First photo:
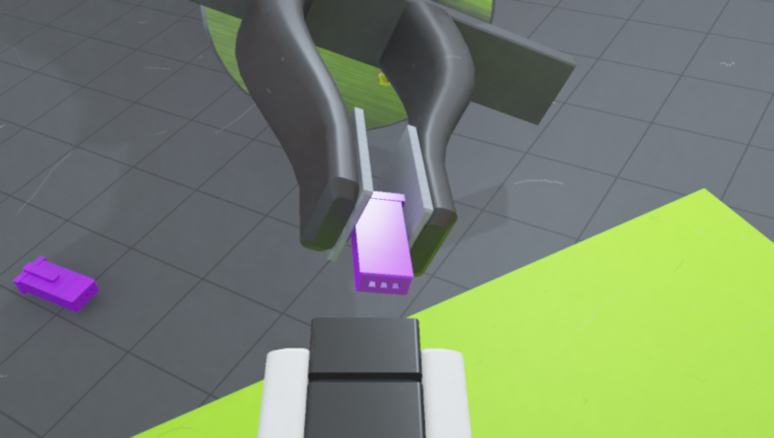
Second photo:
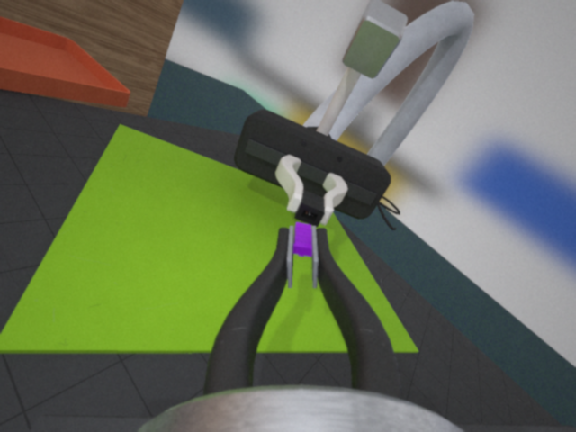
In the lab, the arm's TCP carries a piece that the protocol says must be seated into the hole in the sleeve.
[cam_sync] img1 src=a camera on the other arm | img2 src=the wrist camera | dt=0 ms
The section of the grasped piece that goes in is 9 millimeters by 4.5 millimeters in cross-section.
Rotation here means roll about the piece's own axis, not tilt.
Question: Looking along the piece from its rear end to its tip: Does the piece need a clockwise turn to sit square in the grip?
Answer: No
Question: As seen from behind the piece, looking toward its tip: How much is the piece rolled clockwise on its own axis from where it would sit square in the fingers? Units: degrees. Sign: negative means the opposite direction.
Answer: 13
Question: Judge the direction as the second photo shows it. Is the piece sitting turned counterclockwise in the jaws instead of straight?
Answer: No
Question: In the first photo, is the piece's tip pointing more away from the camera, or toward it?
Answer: Toward
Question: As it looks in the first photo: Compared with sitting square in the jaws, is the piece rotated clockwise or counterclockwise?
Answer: Counterclockwise
